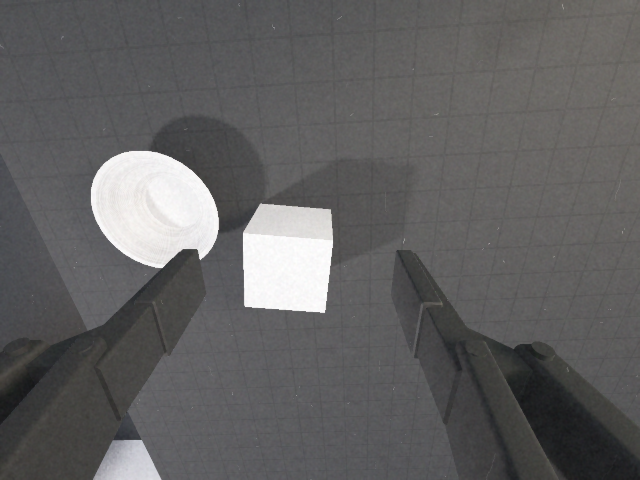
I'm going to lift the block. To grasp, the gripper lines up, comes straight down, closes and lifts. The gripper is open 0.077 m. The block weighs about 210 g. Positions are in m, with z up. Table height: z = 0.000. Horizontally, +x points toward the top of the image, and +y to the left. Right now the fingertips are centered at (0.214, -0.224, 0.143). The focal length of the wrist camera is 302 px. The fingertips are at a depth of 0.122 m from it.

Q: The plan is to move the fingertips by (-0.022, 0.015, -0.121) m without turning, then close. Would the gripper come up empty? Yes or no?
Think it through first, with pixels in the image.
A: Open fingertips: (243, 216) and (339, 217)
Their height above the table: 0.022 m
Way in: clear.
The fingers overlap it by 0.041 m from their tips.
Width at the pads: 0.061 m
Once gripped, the pads press on it head-on.
Weight: about 210 g
Center of mass: (290, 254), 0.028 m horizontally from the middle of where it's gripped
The pads can hold that.
Answer: No

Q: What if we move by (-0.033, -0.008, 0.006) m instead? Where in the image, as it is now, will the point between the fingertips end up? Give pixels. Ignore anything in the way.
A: (316, 346)

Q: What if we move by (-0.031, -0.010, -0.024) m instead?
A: (322, 300)
